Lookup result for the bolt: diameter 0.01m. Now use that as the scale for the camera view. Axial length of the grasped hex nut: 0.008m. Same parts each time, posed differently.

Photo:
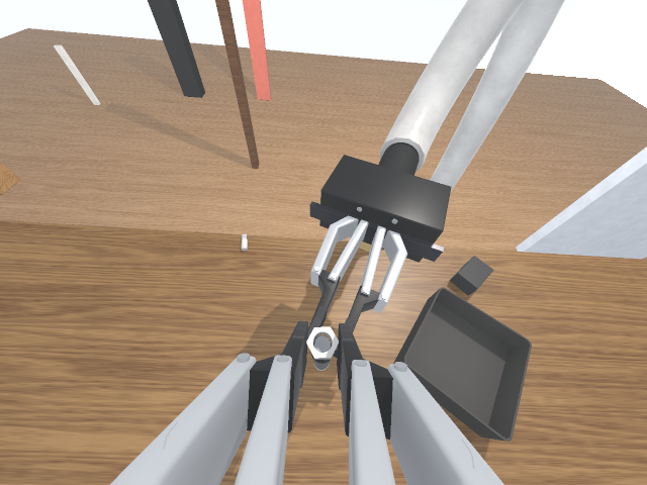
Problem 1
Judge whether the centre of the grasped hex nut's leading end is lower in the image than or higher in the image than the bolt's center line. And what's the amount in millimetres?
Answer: 0.0 mm

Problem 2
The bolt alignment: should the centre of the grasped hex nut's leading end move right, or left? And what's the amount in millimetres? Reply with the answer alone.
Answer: 0.0 mm

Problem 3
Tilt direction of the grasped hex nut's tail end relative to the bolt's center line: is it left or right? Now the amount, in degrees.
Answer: 0°

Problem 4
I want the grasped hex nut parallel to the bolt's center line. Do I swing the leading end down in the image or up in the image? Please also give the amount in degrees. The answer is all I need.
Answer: 0°
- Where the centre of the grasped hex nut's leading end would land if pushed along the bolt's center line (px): (322, 344)

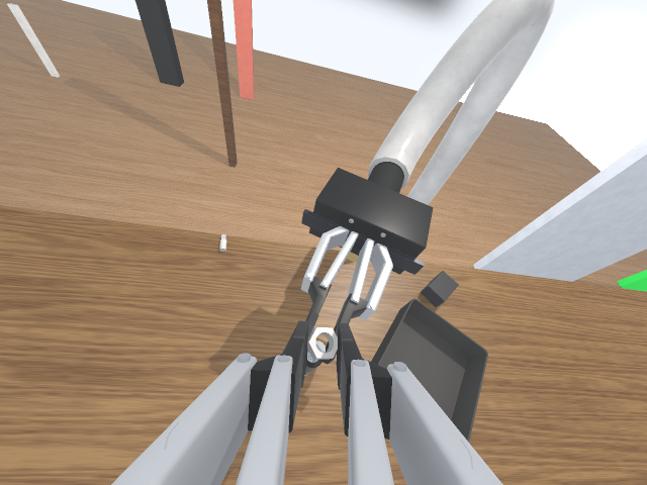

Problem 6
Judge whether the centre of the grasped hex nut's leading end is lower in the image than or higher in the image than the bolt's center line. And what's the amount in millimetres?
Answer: Higher, 1.4 mm

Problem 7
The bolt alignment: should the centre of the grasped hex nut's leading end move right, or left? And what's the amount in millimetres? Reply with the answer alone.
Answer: Left, 0.1 mm

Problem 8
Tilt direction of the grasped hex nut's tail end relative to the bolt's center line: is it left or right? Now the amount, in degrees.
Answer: Right, 9°

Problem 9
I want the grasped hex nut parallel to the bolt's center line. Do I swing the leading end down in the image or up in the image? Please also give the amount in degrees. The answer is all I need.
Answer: Down, 3°
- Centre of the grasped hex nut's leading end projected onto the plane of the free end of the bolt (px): (318, 346)

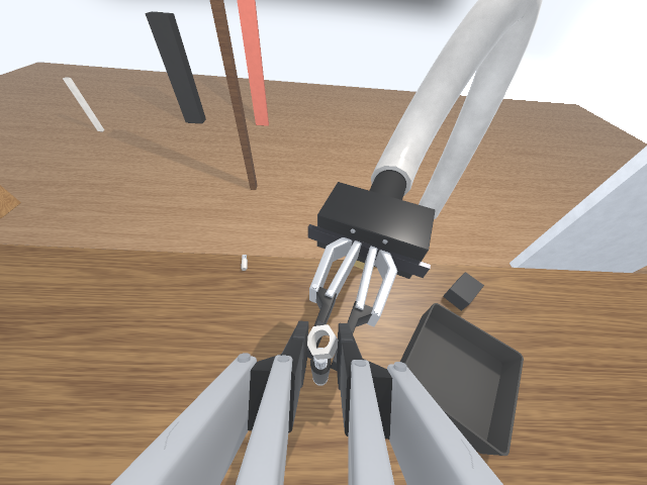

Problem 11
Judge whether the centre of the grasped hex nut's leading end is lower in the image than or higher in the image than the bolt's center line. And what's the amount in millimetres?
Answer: Higher, 1.9 mm

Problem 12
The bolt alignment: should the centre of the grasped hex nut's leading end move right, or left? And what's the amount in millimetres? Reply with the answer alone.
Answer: Left, 2.2 mm

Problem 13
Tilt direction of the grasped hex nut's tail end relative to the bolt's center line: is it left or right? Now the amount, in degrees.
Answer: Left, 17°

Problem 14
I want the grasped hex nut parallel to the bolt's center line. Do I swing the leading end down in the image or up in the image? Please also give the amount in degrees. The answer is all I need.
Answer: Up, 7°
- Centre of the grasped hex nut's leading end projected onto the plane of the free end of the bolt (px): (324, 351)

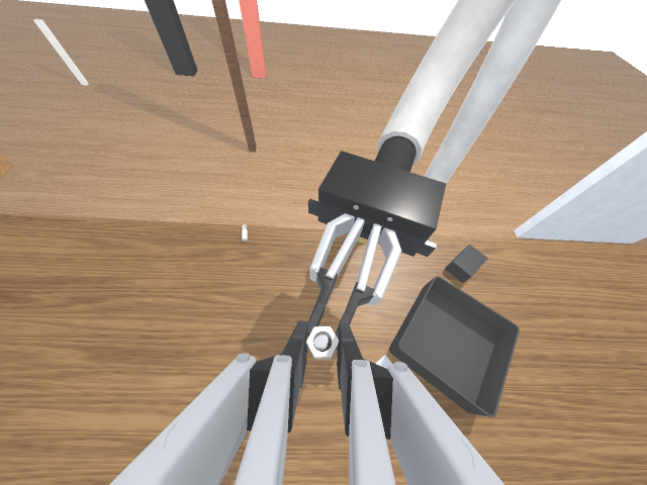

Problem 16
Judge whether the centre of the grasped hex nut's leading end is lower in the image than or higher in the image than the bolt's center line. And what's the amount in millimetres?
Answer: Lower, 3.4 mm

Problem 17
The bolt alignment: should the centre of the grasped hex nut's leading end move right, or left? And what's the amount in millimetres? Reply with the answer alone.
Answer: Left, 1.3 mm

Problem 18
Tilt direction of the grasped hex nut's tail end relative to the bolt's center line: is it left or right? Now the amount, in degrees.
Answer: Left, 1°

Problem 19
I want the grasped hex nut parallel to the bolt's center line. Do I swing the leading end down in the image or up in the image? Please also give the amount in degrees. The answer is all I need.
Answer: Up, 7°
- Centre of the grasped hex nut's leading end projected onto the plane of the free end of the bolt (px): (322, 345)

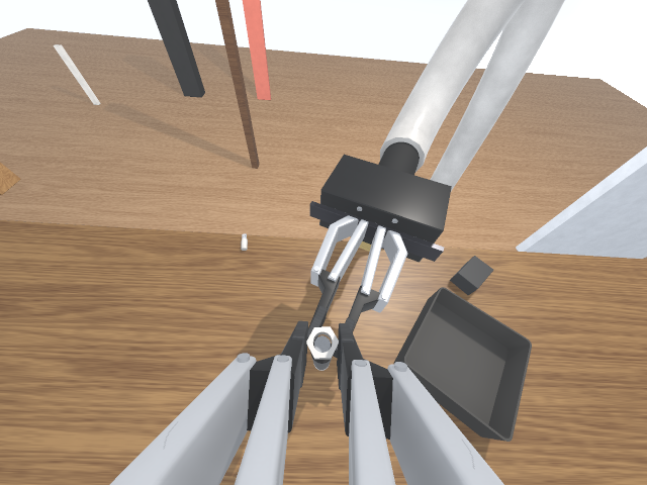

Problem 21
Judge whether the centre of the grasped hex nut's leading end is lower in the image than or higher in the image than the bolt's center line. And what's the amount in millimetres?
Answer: Higher, 0.1 mm

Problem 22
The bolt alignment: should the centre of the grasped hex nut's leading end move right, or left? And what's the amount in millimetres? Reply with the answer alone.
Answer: Left, 0.1 mm

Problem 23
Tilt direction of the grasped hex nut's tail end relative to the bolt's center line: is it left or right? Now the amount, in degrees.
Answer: 0°

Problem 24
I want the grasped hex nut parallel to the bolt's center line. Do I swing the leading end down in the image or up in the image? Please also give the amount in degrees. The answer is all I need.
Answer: 0°
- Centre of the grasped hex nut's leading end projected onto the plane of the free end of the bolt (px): (322, 344)

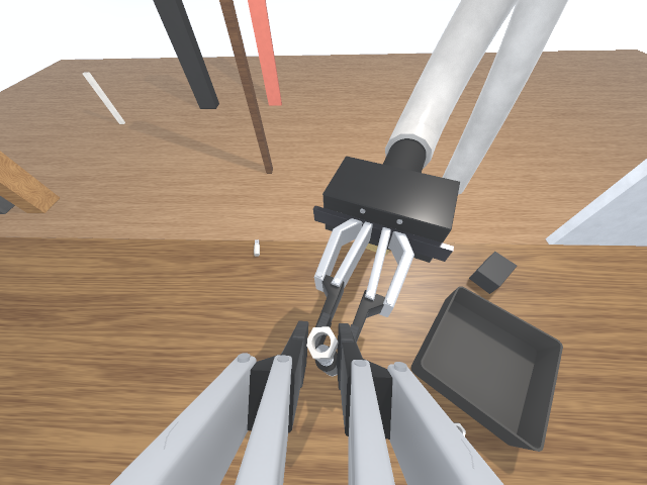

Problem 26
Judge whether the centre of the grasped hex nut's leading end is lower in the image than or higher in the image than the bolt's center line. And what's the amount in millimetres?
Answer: Higher, 4.8 mm

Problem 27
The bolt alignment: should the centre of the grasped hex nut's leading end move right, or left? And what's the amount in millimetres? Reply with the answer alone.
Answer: Left, 0.5 mm

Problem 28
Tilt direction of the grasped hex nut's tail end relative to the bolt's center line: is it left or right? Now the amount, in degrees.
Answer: Left, 5°

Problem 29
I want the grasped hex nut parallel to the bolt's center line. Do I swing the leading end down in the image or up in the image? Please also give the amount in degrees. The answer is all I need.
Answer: 0°
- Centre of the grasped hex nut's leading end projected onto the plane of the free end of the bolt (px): (324, 344)

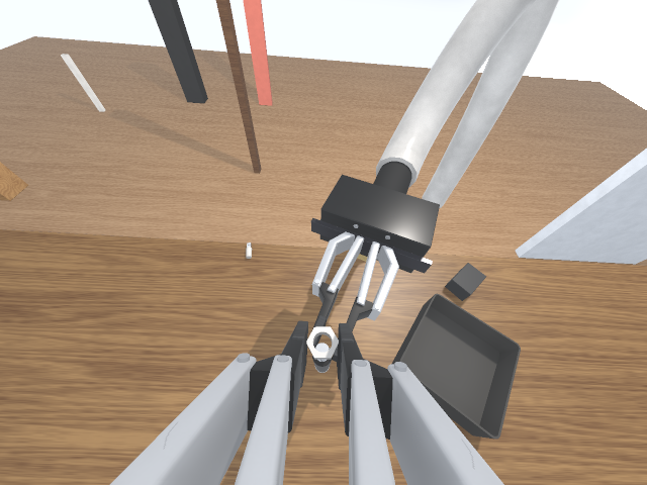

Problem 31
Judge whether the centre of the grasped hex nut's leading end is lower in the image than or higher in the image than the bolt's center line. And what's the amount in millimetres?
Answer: Lower, 0.1 mm

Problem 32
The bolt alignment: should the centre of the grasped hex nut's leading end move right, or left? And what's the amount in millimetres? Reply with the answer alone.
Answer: Left, 0.2 mm

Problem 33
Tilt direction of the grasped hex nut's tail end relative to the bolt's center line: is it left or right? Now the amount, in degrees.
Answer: 0°

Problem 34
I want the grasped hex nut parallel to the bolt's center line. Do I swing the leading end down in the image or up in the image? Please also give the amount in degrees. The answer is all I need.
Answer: 0°
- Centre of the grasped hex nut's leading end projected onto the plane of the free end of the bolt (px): (322, 350)
